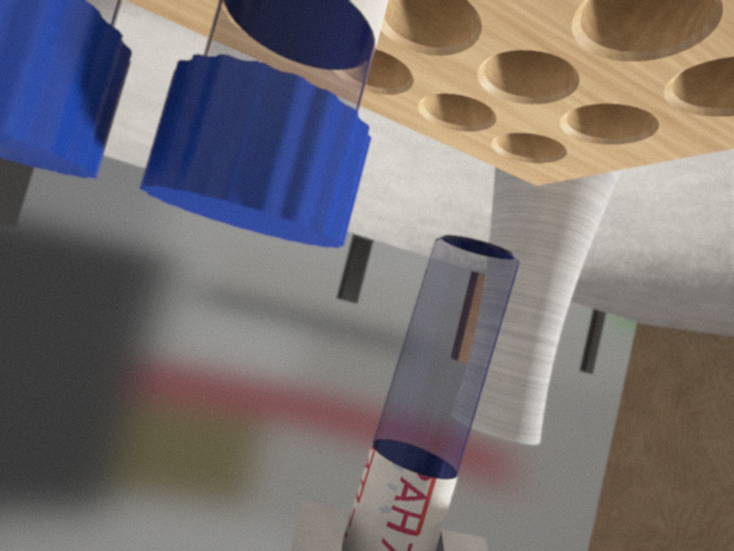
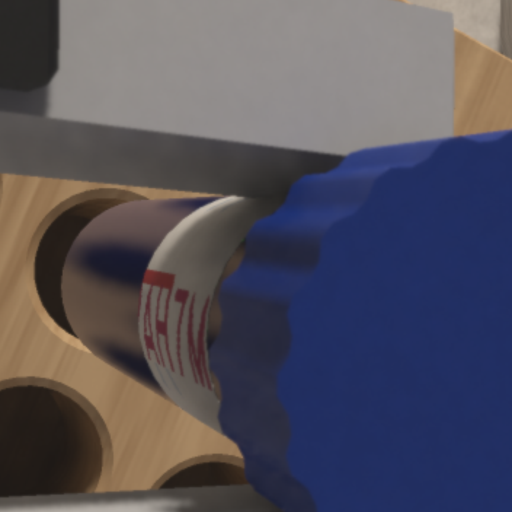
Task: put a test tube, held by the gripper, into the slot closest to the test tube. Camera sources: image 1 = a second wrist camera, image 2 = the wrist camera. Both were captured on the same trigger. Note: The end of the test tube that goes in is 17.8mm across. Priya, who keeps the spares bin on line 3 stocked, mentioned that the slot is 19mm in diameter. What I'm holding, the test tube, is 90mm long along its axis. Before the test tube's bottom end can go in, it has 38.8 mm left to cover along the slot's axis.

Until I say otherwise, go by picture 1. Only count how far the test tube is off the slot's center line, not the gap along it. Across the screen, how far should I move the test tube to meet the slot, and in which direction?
2 mm to the right
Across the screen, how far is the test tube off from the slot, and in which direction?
2 mm to the left
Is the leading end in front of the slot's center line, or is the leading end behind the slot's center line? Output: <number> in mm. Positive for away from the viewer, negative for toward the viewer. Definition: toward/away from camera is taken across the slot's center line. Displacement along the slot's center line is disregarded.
-3
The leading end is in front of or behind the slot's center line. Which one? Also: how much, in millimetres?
in front, 3 mm
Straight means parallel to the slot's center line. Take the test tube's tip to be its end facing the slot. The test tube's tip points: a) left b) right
b
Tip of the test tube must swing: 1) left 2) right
1
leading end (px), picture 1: (477, 247)
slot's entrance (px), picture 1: (526, 79)
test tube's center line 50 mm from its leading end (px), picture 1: (406, 483)
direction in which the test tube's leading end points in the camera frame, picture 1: [0.30, -0.95, 0.06]
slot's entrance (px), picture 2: (110, 272)
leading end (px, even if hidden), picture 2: (148, 287)
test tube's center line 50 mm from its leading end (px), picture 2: (277, 320)
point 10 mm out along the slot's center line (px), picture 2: (123, 270)
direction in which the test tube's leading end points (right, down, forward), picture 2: [-0.36, -0.12, 0.93]
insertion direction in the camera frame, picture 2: [-0.36, -0.06, 0.93]
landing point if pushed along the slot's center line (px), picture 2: (93, 289)
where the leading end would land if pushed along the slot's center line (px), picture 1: (519, 71)
